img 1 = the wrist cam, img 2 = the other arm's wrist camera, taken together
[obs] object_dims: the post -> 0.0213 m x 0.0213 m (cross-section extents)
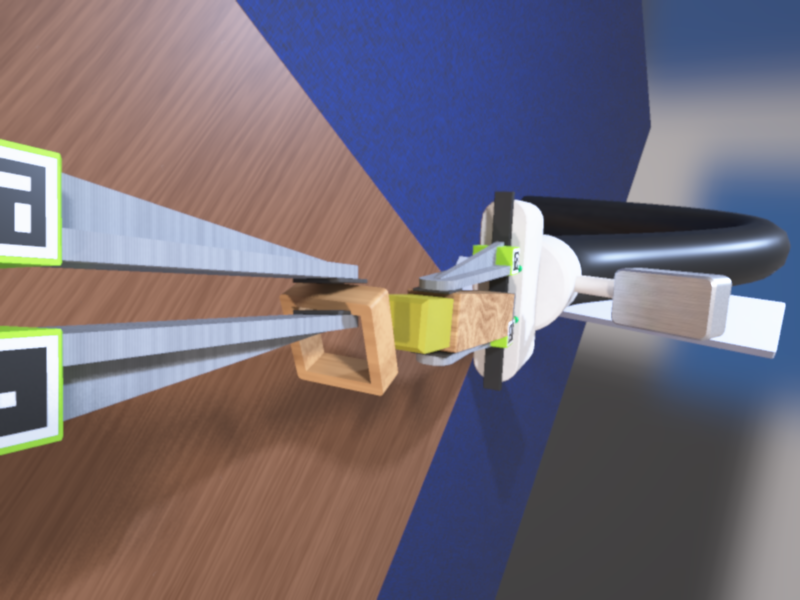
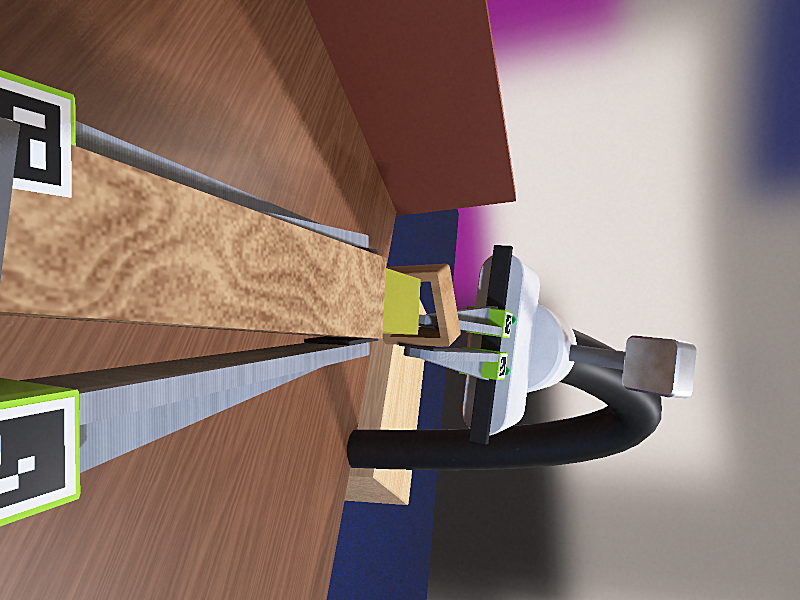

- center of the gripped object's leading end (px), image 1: (349, 327)
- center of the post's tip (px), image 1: (399, 323)
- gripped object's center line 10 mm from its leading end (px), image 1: (334, 341)
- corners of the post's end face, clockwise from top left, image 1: (382, 299), (421, 304), (418, 348), (379, 342)
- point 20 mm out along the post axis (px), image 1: (375, 326)
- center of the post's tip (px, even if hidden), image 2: (397, 307)
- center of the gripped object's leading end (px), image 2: (409, 310)
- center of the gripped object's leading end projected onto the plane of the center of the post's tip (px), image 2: (380, 305)
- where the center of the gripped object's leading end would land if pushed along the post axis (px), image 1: (382, 323)
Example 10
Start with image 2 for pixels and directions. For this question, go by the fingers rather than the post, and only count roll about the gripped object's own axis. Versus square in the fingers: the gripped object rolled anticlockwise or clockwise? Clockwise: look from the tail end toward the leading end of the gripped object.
clockwise
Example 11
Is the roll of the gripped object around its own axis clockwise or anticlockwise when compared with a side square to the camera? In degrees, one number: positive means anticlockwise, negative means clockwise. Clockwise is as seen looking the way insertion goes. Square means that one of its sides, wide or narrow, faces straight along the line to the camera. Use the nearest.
32.5
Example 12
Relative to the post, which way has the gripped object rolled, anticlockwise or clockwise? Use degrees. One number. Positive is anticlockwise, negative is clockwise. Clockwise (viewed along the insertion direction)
-0.9
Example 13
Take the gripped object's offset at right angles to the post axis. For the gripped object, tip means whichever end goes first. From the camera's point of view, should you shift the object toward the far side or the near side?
The near side
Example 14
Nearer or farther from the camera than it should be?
farther
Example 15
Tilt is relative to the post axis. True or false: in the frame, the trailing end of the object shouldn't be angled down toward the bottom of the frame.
False
